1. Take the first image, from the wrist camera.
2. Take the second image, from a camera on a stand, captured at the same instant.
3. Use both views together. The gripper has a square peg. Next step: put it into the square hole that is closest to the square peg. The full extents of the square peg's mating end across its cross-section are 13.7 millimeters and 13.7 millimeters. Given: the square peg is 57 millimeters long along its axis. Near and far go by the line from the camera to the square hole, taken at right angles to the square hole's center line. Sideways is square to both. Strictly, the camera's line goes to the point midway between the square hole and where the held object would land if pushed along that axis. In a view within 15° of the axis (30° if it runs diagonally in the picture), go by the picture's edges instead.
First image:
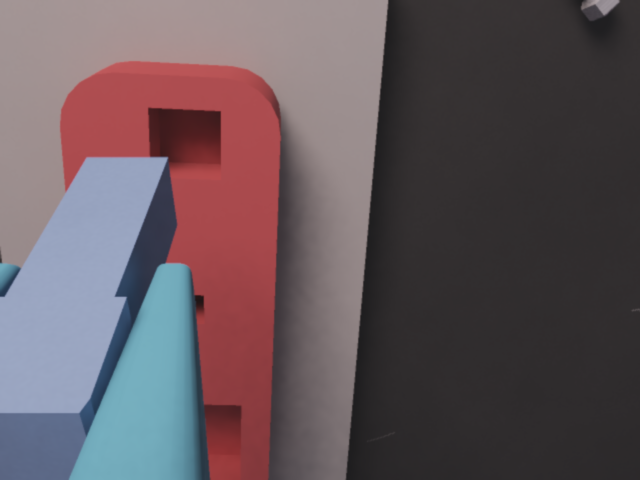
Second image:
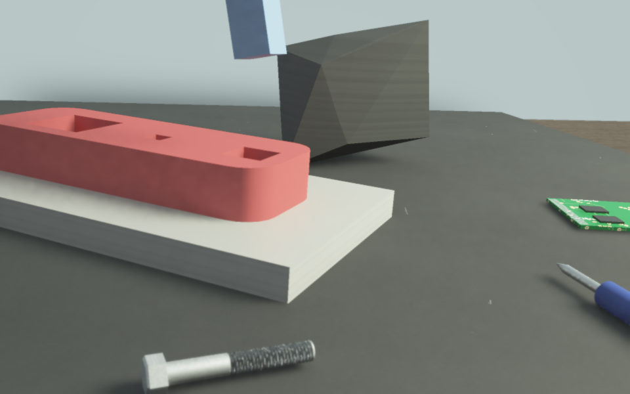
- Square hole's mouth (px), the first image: (185, 144)
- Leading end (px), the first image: (133, 192)
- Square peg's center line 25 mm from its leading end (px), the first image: (94, 281)
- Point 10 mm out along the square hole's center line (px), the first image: (178, 156)
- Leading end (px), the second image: (260, 56)
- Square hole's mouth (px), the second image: (251, 153)
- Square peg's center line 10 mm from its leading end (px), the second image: (256, 27)
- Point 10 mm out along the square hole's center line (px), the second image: (252, 125)
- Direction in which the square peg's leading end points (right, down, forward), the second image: [0.13, 0.98, 0.16]
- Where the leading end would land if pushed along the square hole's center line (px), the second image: (256, 151)
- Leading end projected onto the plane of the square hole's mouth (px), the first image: (165, 145)

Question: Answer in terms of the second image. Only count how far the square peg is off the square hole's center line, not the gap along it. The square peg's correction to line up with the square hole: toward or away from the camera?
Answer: Toward

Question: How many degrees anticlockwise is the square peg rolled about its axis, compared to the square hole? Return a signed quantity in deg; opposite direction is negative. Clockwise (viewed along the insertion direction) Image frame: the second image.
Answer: 3.5

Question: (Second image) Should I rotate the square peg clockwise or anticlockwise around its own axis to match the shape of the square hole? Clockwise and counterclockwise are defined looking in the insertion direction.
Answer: Clockwise

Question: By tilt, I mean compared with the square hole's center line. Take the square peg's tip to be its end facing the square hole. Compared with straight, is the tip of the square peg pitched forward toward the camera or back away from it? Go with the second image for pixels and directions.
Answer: The tip is pitched forward toward the camera.

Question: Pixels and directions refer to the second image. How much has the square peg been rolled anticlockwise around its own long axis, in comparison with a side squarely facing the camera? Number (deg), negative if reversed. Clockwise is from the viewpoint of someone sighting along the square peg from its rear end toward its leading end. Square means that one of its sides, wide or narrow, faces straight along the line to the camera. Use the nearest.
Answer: -25.5

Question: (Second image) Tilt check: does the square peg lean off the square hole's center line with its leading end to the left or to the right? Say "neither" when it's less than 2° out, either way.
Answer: Right

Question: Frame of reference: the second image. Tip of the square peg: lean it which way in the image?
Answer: Left
